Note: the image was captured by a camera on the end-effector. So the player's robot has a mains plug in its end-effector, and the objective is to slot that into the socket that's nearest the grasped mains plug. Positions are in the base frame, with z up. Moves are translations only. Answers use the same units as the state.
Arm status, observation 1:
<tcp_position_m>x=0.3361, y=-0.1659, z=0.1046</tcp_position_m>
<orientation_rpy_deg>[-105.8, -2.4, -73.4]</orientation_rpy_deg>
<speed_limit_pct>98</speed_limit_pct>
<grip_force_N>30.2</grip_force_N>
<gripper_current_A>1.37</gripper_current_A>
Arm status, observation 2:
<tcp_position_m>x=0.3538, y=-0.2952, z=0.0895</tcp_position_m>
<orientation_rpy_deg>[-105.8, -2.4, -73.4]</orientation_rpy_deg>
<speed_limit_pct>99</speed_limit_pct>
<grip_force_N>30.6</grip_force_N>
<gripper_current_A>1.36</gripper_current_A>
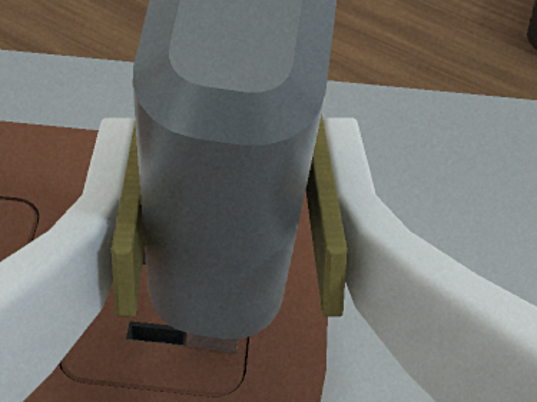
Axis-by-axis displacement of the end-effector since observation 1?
x=0.0177, y=-0.1293, z=-0.0151

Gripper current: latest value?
1.36 A

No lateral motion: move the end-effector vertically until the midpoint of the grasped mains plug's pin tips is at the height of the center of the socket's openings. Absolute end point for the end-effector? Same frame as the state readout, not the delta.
x=0.3538, y=-0.2952, z=0.0875
